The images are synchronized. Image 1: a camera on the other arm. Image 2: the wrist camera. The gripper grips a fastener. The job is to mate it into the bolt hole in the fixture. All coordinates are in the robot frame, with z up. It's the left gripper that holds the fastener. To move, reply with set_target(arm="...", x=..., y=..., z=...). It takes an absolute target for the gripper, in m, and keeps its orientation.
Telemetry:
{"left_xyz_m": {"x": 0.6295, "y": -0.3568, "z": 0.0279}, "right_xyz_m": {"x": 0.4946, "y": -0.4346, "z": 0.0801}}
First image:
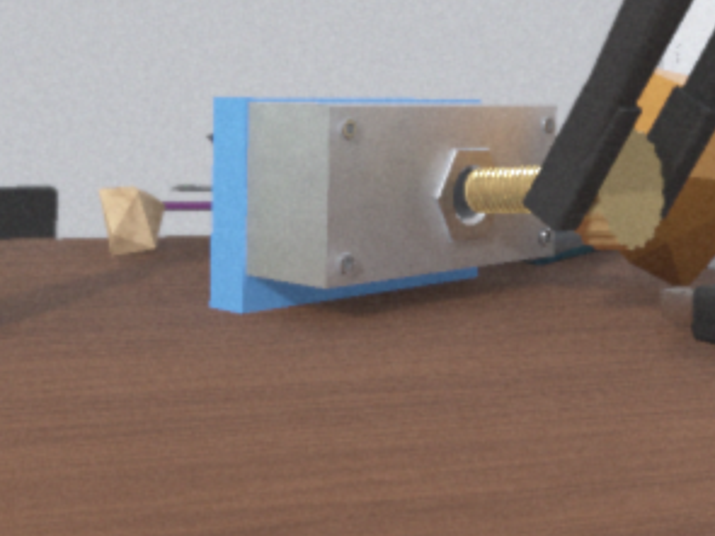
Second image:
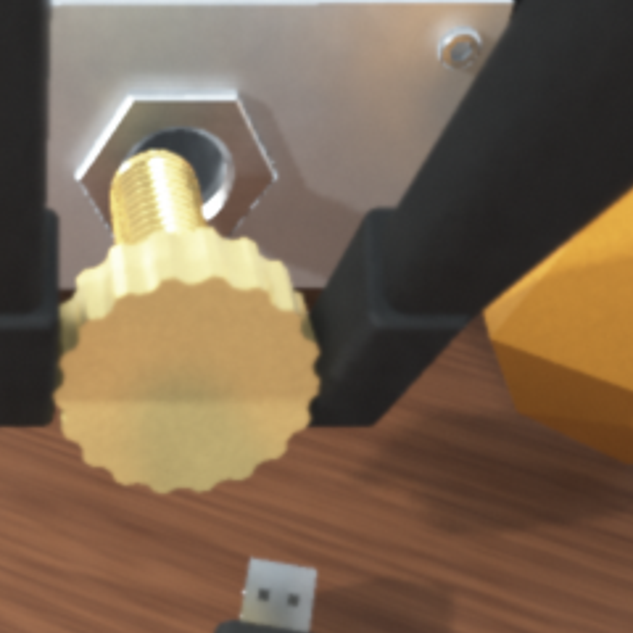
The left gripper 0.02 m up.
set_target(arm="left", x=0.6295, y=-0.3568, z=0.0479)
